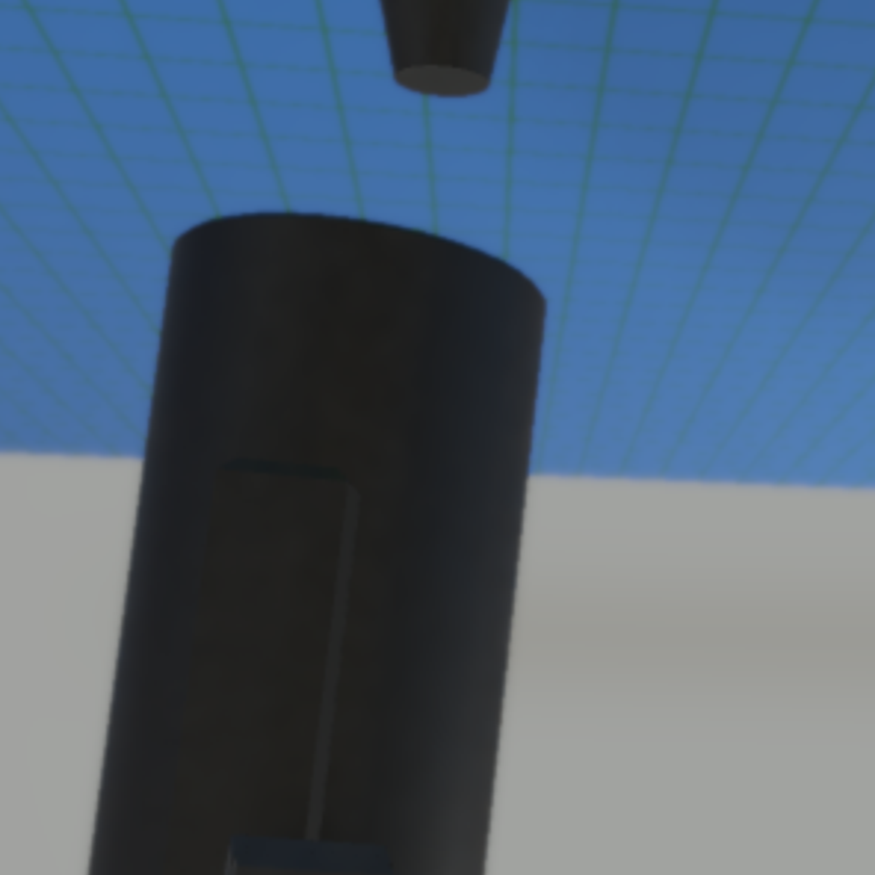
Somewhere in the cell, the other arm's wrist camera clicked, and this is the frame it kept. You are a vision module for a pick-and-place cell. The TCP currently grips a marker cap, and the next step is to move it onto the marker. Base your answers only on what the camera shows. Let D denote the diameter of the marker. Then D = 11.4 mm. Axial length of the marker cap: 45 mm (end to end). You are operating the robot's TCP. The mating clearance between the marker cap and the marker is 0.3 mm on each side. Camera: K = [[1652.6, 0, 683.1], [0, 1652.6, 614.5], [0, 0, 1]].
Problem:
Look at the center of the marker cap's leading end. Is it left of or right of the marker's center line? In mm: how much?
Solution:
left, 3 mm
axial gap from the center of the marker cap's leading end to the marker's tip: 6 mm
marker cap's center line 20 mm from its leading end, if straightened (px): [349, 808]
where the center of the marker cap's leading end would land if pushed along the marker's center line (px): [368, 109]
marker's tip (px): [442, 82]
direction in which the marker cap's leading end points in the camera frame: [0.10, -0.99, 0.11]

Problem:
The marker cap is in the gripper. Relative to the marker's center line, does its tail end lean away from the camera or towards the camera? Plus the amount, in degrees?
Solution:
towards, 4.9°

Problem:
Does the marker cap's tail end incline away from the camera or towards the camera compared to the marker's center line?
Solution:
towards

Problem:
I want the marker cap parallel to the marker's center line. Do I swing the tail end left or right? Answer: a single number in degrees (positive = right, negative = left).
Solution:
5.0
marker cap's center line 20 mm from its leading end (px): [299, 808]

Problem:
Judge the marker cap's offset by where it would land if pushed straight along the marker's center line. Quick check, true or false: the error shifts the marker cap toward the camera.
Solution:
False
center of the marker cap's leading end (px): [364, 275]
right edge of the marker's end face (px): [489, 86]
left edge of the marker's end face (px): [393, 78]
